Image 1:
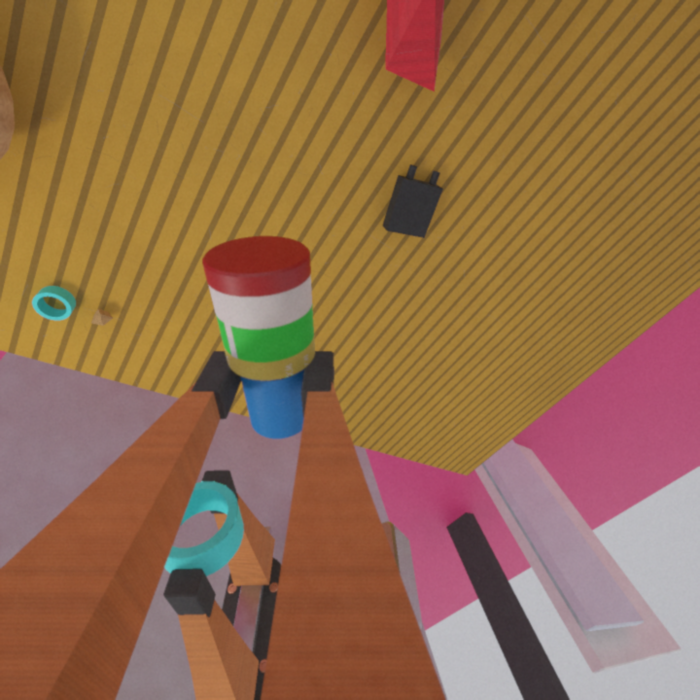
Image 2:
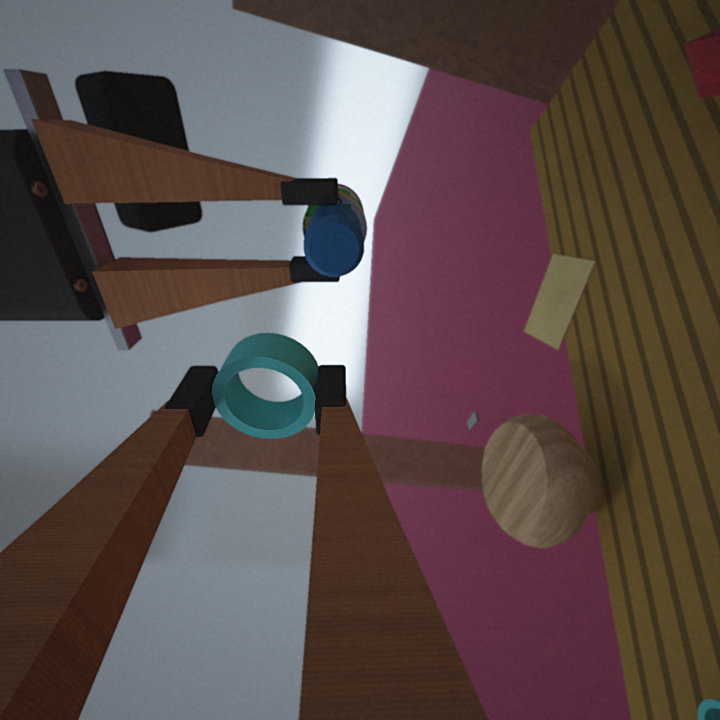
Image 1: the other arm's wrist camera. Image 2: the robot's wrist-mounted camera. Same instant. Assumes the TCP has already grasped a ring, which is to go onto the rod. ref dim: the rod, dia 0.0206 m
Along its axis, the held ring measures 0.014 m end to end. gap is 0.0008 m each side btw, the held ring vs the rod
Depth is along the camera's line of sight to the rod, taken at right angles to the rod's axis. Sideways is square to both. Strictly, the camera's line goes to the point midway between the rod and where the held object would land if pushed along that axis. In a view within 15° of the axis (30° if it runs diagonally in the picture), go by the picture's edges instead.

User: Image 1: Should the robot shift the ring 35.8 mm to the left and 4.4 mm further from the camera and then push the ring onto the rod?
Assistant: No. That move goes the wrong way. Tilt the ring's rear end 2° further from the camera, pivoting on its leading end. Move the ring 35.8 mm to the right and 4.4 mm further from the camera. Then guide it straight on.
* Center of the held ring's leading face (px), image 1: x=195, y=516
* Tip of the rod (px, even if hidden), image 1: x=282, y=419
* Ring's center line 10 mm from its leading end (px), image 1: x=201, y=532
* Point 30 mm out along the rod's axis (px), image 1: x=289, y=472
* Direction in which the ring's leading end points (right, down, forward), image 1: [0.00, -0.83, -0.56]
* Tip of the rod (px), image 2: x=334, y=249
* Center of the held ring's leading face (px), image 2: x=274, y=373
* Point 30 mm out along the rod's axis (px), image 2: x=332, y=280
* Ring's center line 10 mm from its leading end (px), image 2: x=267, y=393
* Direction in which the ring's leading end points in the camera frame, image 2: [0.02, -0.54, 0.84]
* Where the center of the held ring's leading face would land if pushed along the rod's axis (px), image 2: x=285, y=332
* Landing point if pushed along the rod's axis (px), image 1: x=172, y=467
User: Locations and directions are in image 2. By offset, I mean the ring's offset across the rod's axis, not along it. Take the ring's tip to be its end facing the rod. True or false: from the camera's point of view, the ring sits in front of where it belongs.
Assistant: False
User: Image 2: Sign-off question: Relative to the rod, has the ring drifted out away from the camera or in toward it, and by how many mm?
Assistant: Out away from the camera, 34.3 mm
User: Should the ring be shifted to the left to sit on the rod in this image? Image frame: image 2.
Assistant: No
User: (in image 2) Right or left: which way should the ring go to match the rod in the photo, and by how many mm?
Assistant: Right, 11.1 mm
